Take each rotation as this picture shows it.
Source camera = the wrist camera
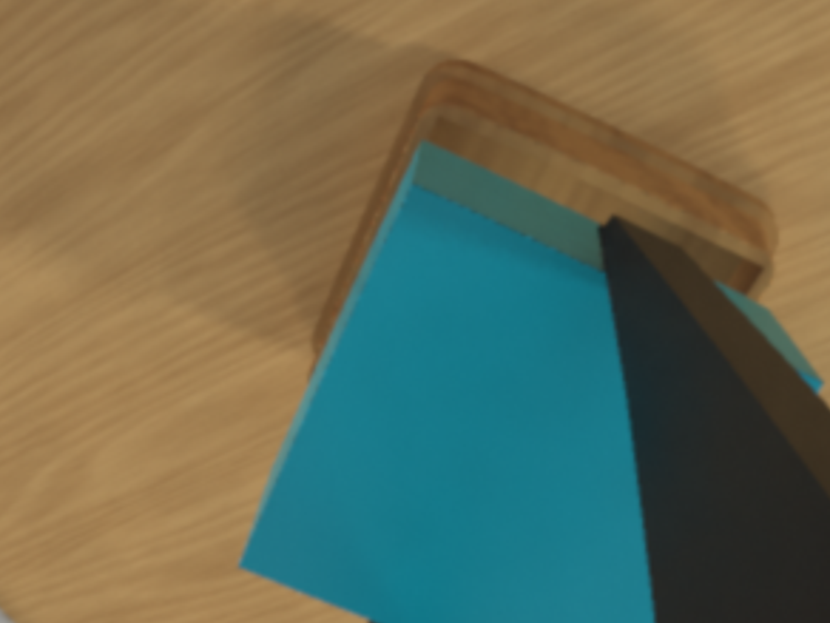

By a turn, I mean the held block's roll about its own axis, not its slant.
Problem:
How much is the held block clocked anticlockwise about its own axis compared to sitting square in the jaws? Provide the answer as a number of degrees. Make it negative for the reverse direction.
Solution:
3
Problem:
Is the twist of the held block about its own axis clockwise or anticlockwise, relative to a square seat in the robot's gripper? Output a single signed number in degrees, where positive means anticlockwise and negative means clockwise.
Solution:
3
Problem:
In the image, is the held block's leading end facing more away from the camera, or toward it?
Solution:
Away
